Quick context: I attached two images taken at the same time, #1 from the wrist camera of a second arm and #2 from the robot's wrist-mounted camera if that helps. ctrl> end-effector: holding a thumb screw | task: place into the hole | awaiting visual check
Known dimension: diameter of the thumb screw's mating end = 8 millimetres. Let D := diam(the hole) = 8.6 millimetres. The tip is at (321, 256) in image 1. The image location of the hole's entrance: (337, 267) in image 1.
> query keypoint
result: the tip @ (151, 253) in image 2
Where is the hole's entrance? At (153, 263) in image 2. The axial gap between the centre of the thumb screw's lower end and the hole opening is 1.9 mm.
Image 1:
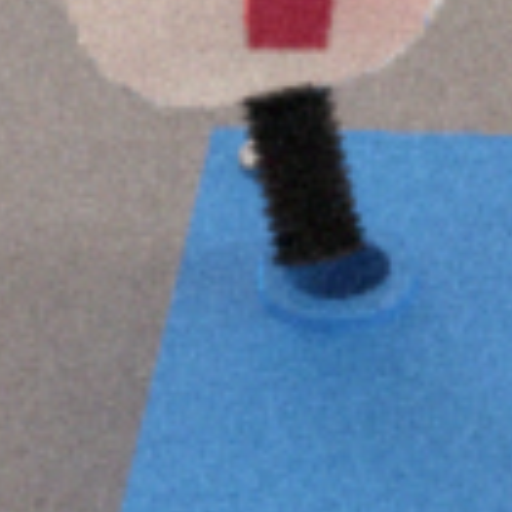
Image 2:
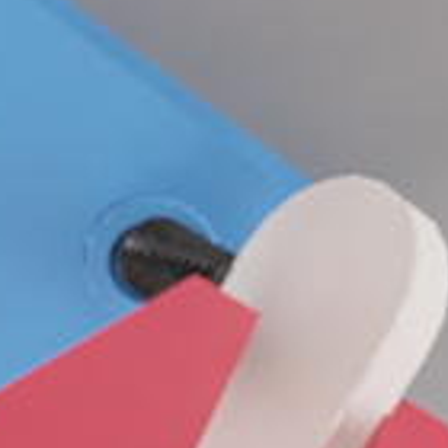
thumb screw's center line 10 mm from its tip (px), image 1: (294, 135)
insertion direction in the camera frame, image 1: [0.06, 0.77, 0.64]
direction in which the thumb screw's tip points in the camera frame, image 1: [0.22, 0.95, 0.21]
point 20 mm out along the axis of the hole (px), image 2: (166, 333)
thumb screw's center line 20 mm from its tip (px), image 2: (273, 327)
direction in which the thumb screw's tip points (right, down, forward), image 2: [-0.67, -0.38, 0.64]
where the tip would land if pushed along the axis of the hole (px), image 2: (150, 247)
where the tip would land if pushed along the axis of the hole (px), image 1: (322, 275)
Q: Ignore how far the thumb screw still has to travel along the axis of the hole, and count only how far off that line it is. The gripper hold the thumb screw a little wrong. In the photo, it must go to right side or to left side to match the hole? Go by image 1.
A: Right side
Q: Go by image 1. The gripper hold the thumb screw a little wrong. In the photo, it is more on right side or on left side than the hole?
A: Left side
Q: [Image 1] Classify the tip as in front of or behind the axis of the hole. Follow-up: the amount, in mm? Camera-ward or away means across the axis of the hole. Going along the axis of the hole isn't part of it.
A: 1 mm in front
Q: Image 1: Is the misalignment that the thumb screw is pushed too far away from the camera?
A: No
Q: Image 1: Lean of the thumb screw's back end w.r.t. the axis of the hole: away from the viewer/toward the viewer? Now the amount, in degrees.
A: 27.1° away
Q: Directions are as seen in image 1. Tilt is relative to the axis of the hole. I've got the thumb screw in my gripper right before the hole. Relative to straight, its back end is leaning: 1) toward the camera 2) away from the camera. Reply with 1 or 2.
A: 2
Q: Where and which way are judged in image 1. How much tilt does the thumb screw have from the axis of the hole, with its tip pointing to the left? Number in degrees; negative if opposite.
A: -9.6
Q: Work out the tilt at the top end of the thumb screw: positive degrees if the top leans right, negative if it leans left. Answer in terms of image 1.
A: -9.6°
